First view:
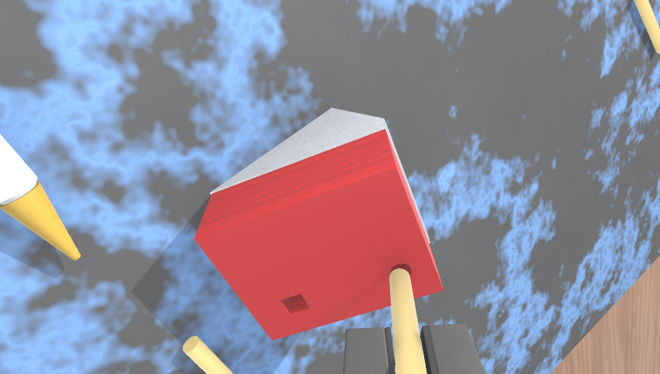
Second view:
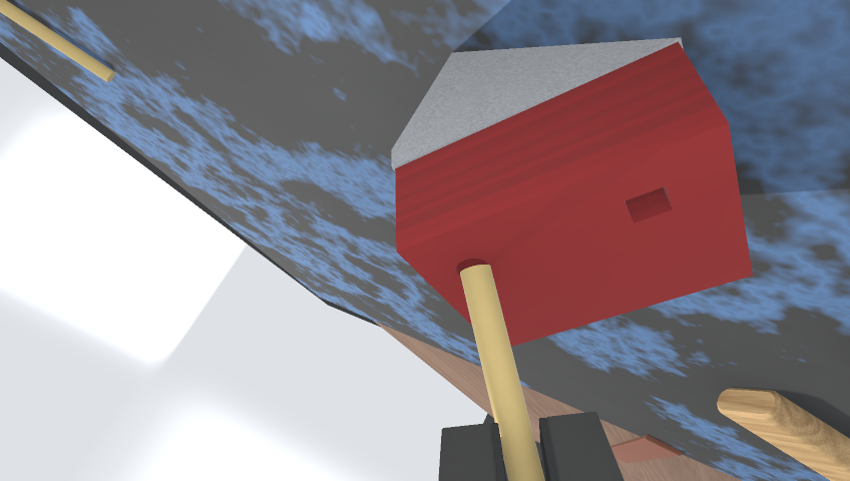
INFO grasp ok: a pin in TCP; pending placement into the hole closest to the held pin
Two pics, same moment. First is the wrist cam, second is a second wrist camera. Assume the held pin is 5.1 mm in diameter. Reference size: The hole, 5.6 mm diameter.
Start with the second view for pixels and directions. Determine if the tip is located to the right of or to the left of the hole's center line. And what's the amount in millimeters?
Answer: 0.4 mm right

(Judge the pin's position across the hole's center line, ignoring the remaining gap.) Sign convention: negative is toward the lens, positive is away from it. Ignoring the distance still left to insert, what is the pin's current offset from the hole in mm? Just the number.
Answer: -1.1

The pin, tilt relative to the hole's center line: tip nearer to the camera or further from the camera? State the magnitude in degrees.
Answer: 21° nearer

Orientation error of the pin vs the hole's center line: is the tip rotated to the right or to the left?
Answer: Left
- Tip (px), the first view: (399, 278)
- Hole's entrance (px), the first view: (401, 271)
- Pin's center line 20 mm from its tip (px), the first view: (404, 320)
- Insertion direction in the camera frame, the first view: [-0.02, -0.53, 0.85]
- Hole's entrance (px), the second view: (472, 268)
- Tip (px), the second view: (475, 269)
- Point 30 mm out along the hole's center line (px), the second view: (495, 453)
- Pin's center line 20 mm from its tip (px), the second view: (505, 394)
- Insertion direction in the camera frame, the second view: [-0.05, -0.77, 0.64]
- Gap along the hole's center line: 1.1 mm
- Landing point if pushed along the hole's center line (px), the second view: (474, 264)
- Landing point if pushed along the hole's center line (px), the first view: (399, 275)

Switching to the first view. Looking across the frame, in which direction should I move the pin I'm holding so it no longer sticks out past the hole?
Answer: To the right.

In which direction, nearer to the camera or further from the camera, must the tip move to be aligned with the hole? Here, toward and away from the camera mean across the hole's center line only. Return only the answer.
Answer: Nearer
